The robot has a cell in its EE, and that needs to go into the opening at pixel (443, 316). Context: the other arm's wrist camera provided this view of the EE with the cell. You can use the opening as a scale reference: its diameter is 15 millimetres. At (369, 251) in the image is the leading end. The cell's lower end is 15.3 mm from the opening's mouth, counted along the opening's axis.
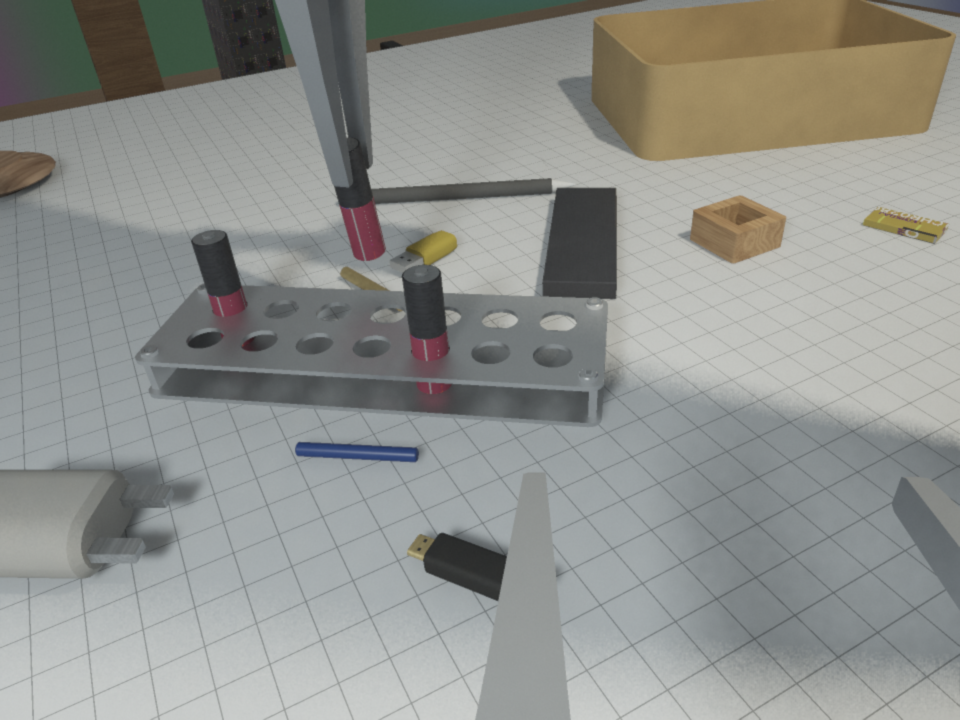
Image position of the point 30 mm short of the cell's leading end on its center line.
(353, 190)
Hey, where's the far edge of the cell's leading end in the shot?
(368, 242)
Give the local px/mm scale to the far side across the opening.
1.3
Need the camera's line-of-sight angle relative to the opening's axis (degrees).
57.5 degrees
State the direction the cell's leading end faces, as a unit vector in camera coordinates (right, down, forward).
[0.12, 0.72, 0.68]
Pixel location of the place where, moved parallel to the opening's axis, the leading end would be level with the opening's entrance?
(374, 282)
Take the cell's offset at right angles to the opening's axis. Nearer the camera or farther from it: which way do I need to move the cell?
Nearer the camera.
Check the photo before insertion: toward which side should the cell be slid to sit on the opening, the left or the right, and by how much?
The right, 27 mm
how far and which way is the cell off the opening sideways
27 mm left
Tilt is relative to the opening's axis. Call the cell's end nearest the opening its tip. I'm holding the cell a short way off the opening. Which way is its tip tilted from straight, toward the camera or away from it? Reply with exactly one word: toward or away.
away
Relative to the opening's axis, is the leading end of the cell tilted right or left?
right
